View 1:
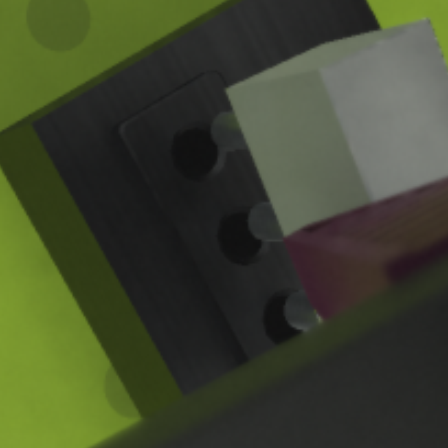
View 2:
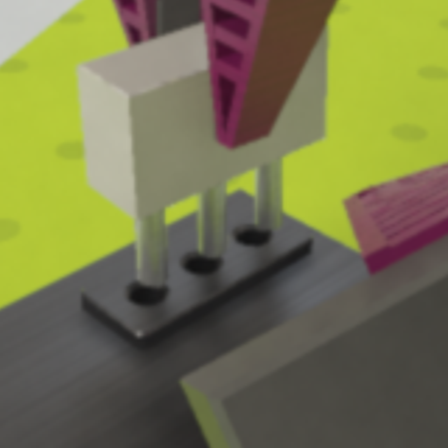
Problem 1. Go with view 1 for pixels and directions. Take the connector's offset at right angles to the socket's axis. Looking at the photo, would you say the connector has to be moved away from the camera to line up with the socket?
No
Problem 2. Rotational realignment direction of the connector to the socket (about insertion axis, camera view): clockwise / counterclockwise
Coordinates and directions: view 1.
counterclockwise
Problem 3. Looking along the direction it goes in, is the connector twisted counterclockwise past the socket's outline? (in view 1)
No.
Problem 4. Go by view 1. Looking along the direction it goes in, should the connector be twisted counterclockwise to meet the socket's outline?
Yes.
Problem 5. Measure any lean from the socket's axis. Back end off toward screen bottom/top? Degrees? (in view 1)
Toward screen bottom, 2°
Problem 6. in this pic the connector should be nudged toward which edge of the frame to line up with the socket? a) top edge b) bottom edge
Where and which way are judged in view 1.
b
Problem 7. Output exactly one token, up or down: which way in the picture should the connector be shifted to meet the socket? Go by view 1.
down
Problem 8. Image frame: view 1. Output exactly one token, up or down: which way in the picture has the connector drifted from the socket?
up
